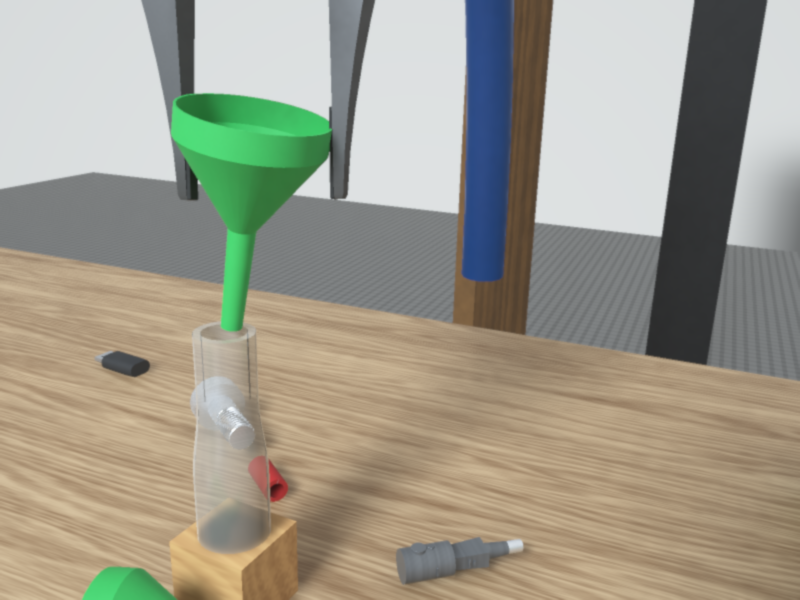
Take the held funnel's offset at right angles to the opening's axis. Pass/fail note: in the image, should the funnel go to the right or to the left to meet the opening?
To the left
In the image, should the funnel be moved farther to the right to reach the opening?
No
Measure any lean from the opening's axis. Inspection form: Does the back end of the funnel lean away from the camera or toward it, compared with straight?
The back end leans 8° toward the camera.
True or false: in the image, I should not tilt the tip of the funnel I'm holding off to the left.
True
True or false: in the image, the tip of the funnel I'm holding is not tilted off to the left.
False
